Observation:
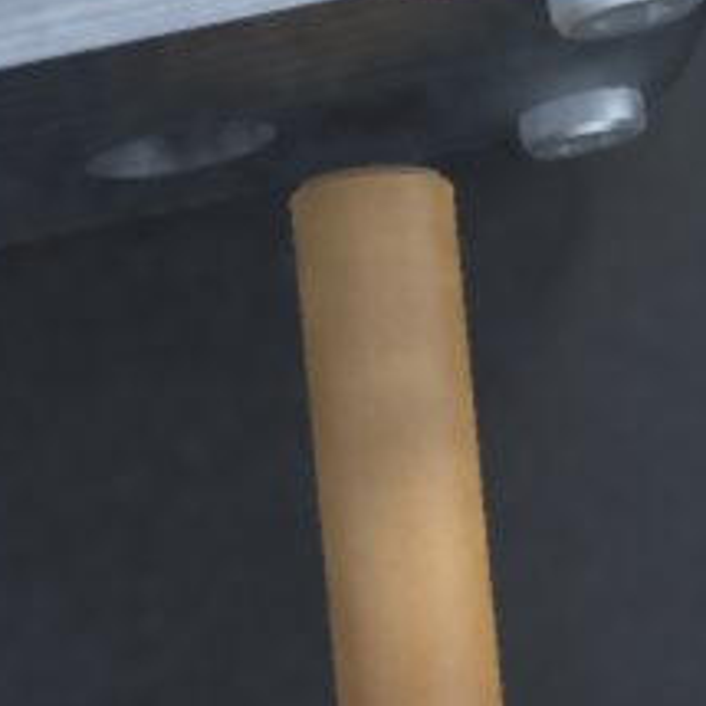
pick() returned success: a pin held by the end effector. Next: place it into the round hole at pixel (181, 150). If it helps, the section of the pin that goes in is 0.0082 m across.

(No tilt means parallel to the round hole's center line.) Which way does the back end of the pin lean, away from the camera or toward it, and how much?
Toward the camera, 2.3 degrees.
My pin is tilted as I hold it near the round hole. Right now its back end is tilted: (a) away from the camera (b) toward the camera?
b
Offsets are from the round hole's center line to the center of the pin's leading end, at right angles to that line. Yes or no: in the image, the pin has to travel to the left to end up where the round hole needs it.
Yes
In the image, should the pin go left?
Yes
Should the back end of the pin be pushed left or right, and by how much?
Right, 6.7°
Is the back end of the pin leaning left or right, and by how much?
Left, 6.7°
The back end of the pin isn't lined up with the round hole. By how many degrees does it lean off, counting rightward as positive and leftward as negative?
-6.7°
